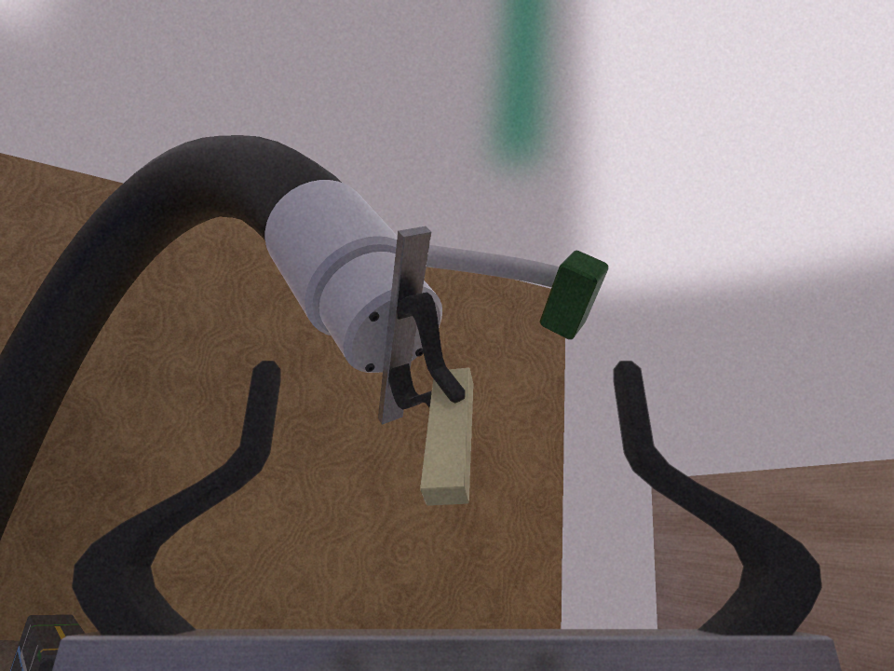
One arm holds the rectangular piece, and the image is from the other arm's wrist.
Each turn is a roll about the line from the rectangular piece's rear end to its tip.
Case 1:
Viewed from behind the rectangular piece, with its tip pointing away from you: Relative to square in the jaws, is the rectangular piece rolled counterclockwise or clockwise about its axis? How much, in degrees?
Clockwise, 20 deg
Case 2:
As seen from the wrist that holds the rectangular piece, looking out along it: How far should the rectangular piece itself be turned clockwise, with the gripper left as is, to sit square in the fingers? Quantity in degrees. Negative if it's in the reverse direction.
-20
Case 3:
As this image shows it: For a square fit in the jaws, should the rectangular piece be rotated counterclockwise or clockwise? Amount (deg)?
Clockwise, 20 deg
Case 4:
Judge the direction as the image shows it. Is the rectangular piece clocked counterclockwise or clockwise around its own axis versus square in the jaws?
Counterclockwise
